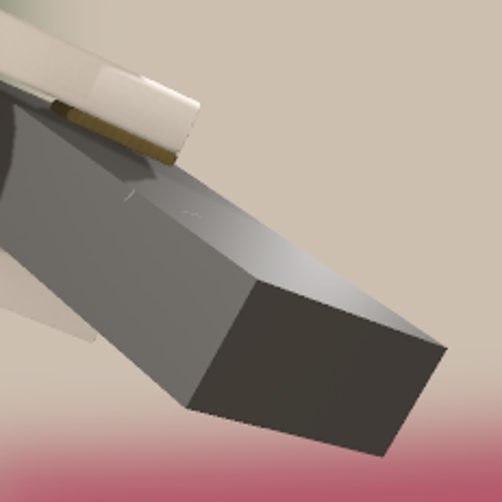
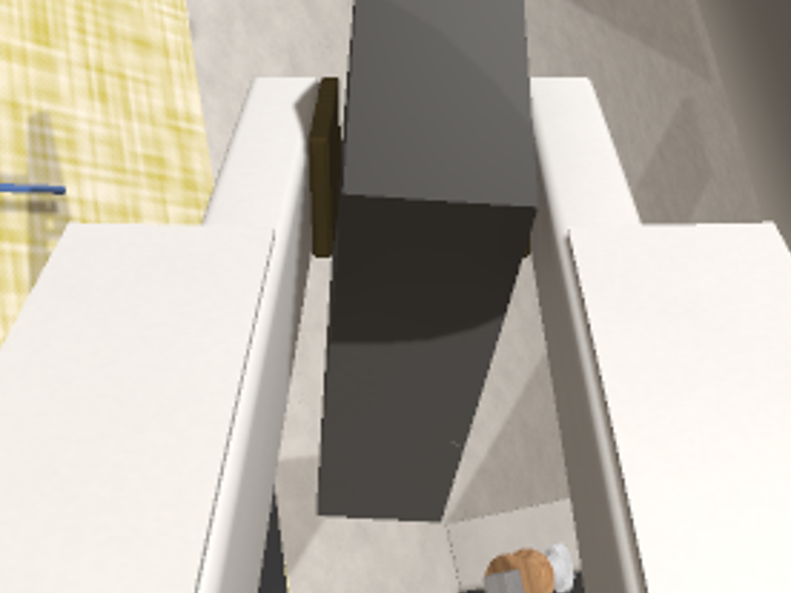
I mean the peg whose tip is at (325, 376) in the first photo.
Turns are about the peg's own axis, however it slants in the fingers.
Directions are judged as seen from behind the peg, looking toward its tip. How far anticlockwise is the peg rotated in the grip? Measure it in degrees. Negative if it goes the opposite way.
-1
